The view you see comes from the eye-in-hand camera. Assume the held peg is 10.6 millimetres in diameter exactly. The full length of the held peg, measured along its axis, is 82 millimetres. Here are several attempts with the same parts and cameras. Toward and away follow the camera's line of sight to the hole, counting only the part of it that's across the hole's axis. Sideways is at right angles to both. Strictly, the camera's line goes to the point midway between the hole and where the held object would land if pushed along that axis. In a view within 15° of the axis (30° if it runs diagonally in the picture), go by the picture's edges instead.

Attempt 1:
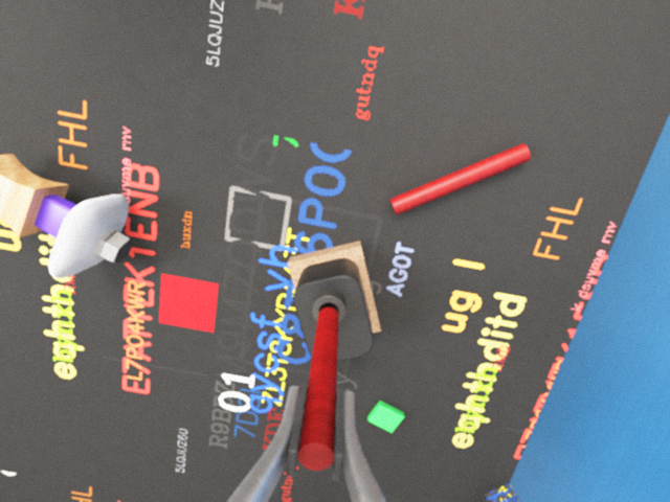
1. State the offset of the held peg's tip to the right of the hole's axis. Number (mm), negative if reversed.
0.1

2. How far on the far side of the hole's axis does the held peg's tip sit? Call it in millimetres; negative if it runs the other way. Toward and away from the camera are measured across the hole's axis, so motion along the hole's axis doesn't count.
0.0

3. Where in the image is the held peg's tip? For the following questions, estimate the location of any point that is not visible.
(328, 316)

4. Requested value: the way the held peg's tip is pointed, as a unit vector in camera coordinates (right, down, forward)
[0.03, -0.32, 0.95]

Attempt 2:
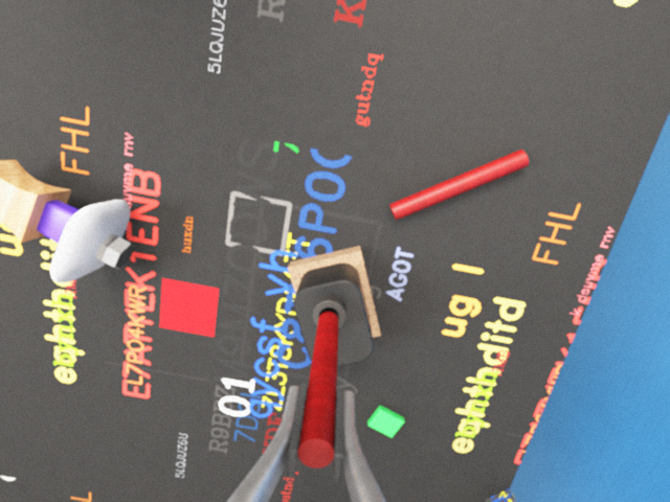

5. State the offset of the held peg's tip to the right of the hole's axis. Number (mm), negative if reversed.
0.0

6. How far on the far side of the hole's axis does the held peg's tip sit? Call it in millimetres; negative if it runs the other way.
0.0

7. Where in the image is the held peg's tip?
(328, 321)

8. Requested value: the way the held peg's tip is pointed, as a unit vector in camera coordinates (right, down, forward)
[0.03, -0.27, 0.96]

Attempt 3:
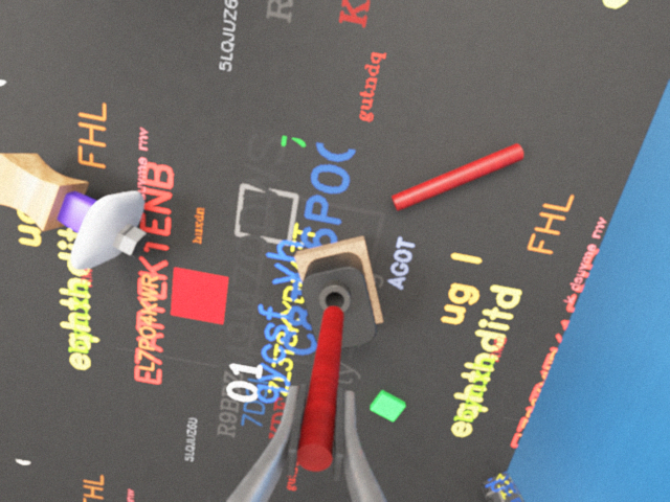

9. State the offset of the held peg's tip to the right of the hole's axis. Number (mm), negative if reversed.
-0.1

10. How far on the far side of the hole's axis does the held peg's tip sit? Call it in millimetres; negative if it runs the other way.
0.1

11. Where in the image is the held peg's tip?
(333, 315)

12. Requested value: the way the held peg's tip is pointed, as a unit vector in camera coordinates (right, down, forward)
[0.07, -0.33, 0.94]

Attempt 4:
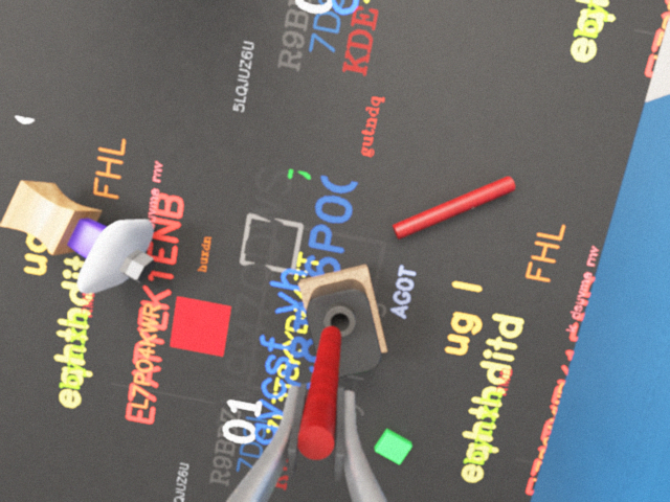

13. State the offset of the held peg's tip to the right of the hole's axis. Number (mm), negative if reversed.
-4.4

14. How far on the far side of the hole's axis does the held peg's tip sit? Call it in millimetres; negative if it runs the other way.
2.5

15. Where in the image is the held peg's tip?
(331, 336)

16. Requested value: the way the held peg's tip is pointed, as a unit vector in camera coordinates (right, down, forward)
[0.05, -0.14, 0.99]

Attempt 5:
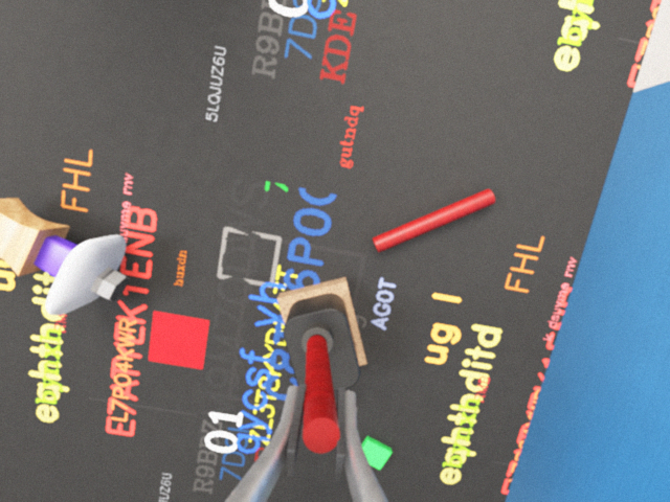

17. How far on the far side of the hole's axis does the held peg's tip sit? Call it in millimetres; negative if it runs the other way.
-4.6

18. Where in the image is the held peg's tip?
(316, 345)

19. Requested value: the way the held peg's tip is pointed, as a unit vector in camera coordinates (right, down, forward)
[-0.07, -0.05, 1.00]

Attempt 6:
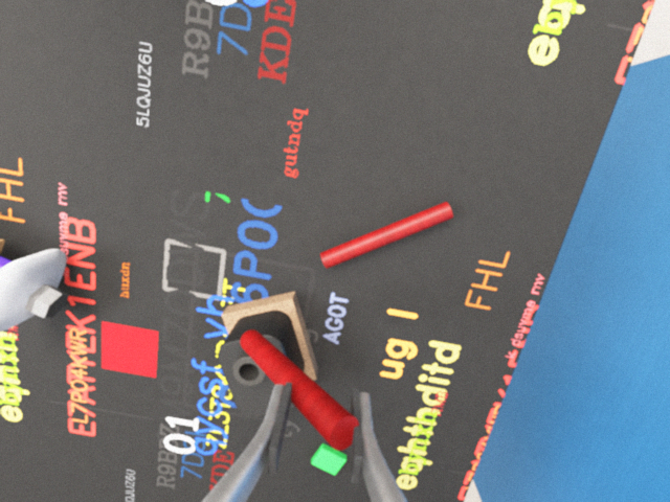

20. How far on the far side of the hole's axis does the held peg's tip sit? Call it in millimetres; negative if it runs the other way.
-24.0

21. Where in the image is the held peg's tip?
(250, 340)

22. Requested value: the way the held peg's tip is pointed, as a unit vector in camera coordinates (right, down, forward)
[-0.54, -0.13, 0.83]

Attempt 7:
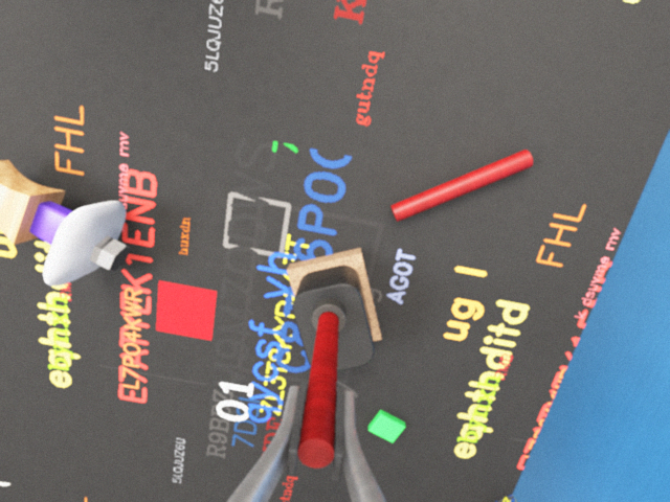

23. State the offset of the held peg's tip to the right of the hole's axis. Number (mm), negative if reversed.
0.0

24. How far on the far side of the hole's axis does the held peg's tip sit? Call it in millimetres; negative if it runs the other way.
0.0

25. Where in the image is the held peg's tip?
(328, 321)

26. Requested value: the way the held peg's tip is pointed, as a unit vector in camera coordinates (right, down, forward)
[0.03, -0.27, 0.96]
